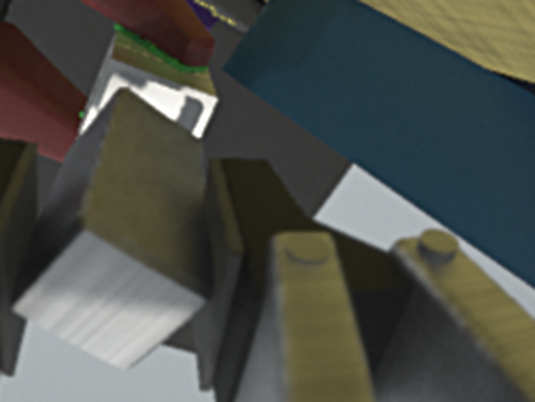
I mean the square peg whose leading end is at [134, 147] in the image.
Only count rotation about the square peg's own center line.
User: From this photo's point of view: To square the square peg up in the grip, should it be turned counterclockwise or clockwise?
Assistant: Counterclockwise
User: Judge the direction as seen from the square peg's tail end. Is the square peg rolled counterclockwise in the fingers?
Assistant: No
